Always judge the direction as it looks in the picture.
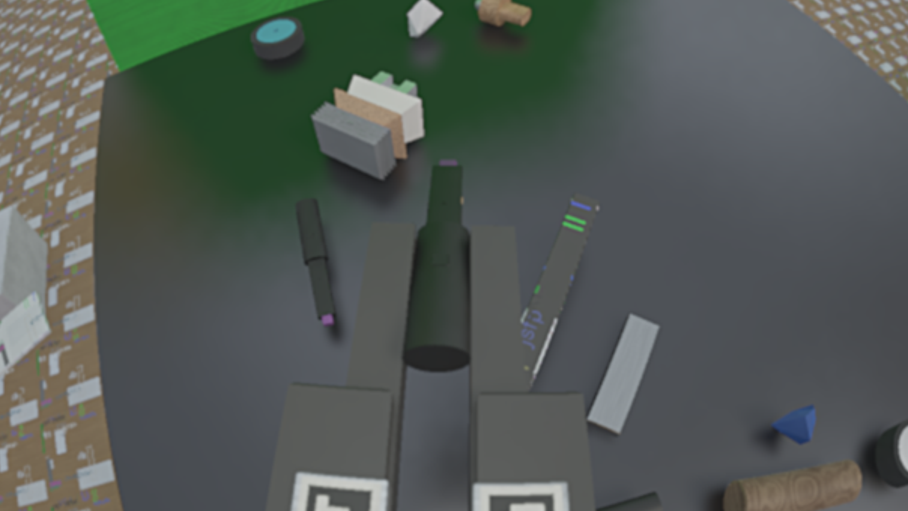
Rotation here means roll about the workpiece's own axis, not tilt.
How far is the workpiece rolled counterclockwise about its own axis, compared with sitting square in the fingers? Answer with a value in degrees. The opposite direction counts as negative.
1.5
